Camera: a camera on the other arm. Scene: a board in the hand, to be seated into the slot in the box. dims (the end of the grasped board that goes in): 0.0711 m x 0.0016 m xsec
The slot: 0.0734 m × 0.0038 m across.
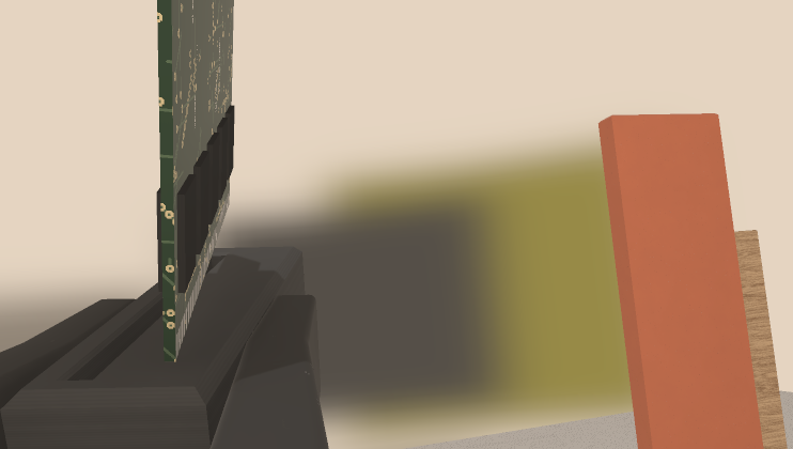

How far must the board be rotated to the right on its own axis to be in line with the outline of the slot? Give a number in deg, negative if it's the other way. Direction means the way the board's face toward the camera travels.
-8
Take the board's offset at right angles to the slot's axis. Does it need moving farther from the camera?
Yes.
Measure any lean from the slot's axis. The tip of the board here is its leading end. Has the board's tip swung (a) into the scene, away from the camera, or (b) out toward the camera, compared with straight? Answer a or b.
a
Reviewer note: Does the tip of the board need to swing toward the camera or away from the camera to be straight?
The tip needs to swing 10° toward the camera.
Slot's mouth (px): [167, 298]
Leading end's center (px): [205, 263]
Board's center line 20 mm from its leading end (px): [205, 161]
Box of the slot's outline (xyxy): [63, 252, 226, 378]
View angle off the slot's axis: 74°
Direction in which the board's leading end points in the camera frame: [-0.12, 0.92, 0.38]
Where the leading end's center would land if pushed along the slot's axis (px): [208, 297]
